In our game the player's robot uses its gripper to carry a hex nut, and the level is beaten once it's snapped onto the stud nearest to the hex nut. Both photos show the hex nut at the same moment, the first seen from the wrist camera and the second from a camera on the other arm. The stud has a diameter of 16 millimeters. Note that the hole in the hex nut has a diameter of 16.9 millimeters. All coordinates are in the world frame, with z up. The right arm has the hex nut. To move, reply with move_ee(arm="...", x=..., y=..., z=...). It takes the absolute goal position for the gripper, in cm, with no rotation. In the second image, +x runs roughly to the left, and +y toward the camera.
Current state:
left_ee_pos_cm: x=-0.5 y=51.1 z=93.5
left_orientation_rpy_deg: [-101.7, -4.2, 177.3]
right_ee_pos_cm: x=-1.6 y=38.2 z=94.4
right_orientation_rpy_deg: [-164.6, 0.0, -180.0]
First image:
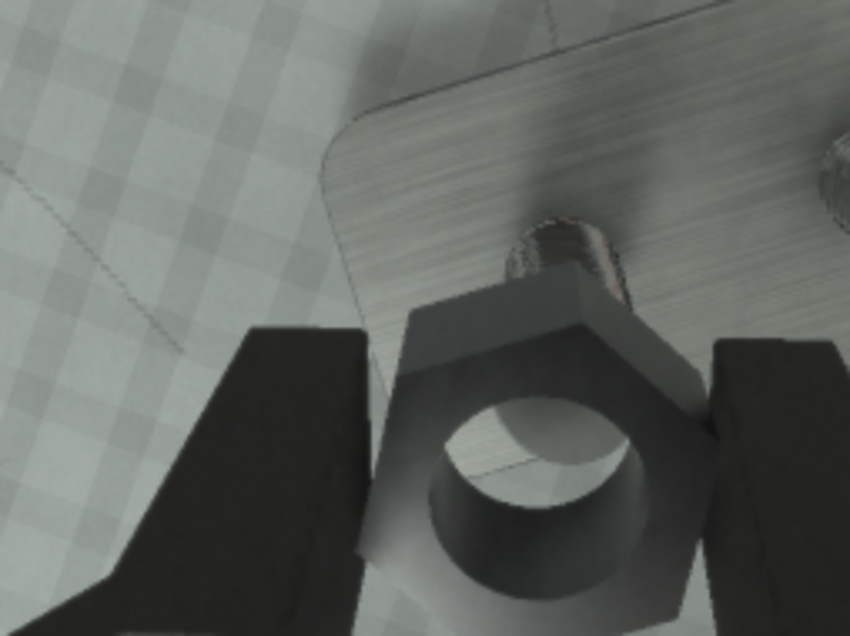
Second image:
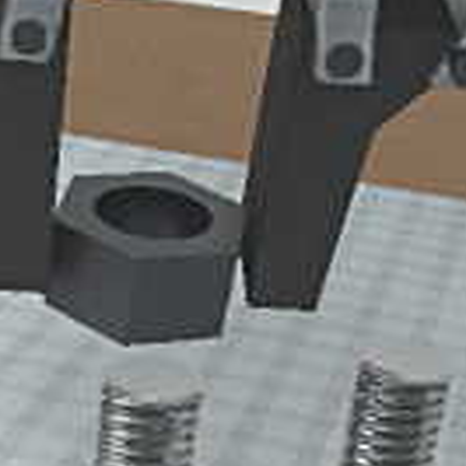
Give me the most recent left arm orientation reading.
[-101.7, -4.2, 177.3]
